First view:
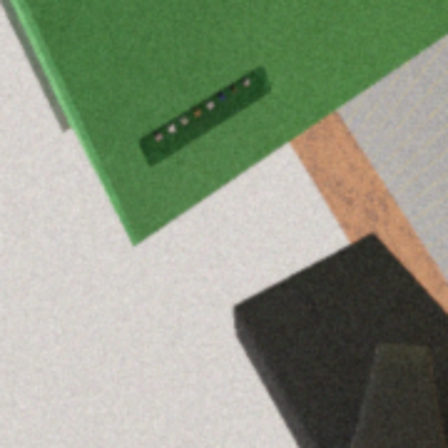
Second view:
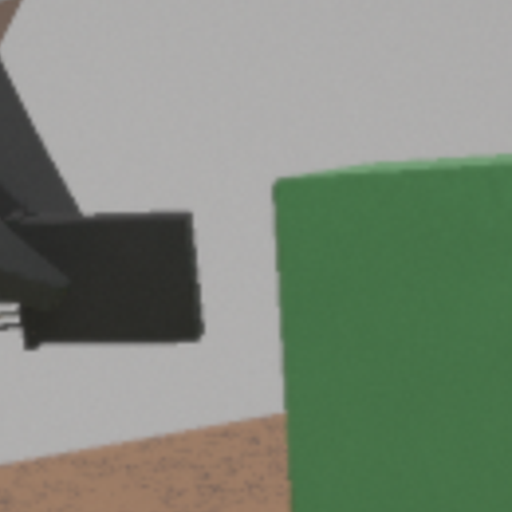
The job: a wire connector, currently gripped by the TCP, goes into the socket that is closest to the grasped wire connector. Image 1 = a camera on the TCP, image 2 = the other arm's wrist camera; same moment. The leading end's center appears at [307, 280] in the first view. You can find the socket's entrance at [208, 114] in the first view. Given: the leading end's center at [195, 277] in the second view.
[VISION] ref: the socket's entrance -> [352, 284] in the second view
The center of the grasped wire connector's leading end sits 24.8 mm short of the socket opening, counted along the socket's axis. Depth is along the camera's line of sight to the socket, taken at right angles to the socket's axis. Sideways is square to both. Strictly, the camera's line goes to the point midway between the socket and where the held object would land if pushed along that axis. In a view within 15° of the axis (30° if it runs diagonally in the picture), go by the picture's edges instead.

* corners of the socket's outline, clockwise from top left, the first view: [137, 140], [263, 63], [272, 91], [149, 168]
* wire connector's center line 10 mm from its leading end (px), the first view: [351, 340]
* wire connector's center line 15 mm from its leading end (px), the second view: [97, 279]
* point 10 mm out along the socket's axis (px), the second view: [279, 287]
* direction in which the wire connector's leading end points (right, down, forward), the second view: [0.96, 0.01, -0.29]
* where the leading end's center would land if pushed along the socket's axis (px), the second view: [365, 270]
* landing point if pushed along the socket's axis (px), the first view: [221, 169]
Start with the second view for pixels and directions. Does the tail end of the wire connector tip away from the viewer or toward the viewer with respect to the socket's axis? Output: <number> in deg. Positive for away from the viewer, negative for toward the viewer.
-1.3
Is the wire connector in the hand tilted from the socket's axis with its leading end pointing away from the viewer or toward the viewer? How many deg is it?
away, 1.3 degrees
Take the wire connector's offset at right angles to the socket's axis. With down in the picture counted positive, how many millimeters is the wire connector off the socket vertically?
-1.9 mm
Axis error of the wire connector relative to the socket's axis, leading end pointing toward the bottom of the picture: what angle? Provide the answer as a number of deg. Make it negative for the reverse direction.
1.2
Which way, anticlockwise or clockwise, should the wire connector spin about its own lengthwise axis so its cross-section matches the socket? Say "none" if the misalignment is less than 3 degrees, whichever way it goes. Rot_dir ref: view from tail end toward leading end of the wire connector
anticlockwise
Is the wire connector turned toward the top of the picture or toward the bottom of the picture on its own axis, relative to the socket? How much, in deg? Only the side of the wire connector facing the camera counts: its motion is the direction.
down, 12.5 degrees
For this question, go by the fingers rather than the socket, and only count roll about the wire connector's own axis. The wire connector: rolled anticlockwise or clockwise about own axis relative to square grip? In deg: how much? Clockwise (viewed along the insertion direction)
clockwise, 0.2 degrees
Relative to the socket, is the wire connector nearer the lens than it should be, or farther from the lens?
Farther
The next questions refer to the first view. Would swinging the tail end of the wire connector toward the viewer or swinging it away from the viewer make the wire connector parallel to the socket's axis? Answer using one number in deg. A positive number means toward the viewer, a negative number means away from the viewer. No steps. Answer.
-1.5
